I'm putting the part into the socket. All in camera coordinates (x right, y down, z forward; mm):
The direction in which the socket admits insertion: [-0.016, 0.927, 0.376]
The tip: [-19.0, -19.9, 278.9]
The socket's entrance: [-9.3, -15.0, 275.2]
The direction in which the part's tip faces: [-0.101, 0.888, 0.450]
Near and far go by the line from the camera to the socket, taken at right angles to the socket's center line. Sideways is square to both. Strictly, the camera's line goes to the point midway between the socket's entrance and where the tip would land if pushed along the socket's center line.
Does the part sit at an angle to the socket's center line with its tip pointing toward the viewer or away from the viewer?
away
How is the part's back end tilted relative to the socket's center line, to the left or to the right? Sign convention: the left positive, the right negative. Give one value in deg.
-4.6
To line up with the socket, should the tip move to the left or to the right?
right
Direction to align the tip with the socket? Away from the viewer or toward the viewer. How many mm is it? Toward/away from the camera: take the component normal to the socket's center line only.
6 mm toward
